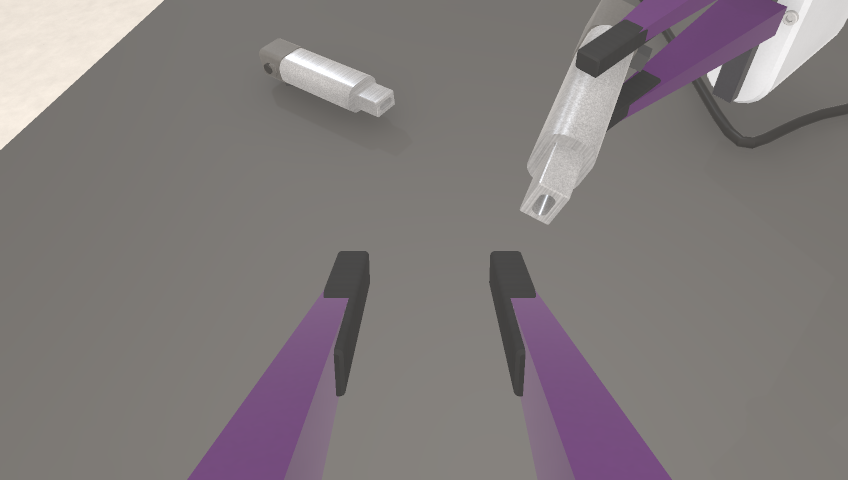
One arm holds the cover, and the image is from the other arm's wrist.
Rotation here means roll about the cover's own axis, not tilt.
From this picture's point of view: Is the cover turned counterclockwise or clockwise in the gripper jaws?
clockwise
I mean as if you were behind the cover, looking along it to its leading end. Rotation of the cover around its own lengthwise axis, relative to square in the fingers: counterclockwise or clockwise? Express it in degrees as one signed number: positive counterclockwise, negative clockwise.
20
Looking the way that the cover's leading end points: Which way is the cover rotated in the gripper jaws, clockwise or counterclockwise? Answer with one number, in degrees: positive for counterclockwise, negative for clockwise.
20
